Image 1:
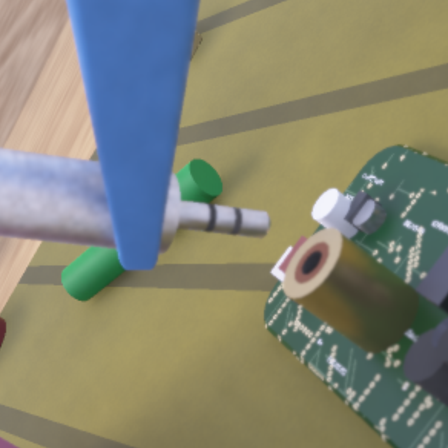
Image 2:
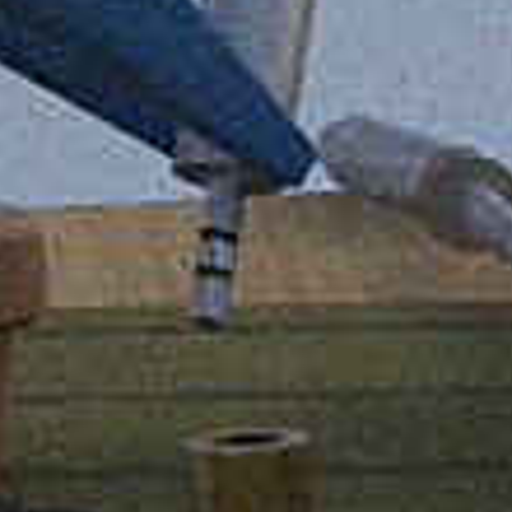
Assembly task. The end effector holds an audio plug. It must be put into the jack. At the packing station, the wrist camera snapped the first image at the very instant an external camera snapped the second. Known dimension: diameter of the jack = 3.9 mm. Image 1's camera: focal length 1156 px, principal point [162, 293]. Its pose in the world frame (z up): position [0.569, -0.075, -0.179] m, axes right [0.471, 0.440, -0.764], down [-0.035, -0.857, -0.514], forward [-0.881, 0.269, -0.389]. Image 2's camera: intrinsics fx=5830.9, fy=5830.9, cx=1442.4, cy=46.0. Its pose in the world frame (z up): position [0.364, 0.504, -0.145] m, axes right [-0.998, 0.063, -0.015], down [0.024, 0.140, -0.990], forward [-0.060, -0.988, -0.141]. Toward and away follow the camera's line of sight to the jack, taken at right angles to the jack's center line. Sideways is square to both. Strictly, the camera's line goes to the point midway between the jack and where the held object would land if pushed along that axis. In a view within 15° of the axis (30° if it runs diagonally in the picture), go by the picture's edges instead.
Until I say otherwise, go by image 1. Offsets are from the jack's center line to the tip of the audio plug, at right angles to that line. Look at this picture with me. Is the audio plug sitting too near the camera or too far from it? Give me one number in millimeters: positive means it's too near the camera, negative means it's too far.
+3.5 mm
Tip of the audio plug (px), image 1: [266, 225]
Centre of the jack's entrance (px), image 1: [311, 262]
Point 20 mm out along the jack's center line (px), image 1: [200, 180]
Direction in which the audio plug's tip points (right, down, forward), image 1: [0.93, 0.09, 0.35]
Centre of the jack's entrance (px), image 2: [247, 440]
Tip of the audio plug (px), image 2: [205, 326]
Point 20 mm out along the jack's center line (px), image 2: [237, 222]
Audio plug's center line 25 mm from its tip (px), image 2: [247, 64]
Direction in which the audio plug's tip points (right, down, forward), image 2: [-0.09, 0.95, -0.30]
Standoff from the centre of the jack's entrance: 10.4 mm
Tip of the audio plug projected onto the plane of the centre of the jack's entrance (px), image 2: [210, 438]
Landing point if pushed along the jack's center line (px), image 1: [323, 267]
